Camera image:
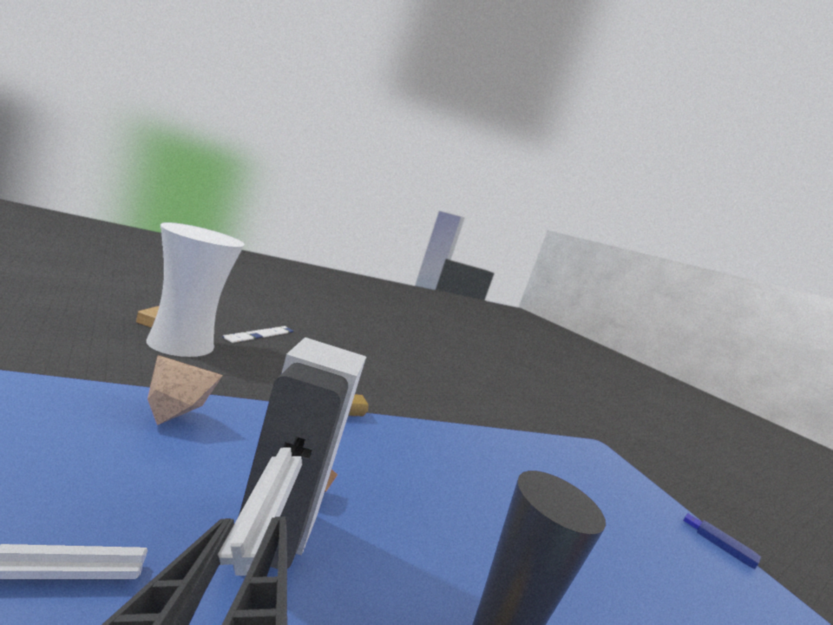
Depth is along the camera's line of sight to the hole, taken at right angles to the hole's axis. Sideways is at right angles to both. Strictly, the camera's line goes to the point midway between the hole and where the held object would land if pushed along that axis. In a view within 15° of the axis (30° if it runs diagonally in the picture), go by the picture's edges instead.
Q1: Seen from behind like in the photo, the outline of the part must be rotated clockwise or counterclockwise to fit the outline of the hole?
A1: clockwise

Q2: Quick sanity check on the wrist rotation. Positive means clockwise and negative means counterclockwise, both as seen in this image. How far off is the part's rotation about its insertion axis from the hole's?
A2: -18°

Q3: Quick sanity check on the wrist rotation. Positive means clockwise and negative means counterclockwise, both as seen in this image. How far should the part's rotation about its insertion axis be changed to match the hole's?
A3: 18°

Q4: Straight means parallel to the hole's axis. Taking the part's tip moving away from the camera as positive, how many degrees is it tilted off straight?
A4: -2°

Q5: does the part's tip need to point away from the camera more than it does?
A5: yes

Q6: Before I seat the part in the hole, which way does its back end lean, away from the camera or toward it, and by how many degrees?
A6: Away from the camera, by 2 degrees.

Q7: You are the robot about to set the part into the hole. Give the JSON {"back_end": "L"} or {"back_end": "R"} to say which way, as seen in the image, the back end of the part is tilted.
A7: {"back_end": "R"}

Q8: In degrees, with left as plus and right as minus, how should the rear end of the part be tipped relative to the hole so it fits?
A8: +3°

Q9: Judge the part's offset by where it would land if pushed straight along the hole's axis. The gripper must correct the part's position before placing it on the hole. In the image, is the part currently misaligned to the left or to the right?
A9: To the left

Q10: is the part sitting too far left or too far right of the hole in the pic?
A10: too far left

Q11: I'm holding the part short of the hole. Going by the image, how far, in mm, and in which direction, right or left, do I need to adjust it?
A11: 1.4 mm, right
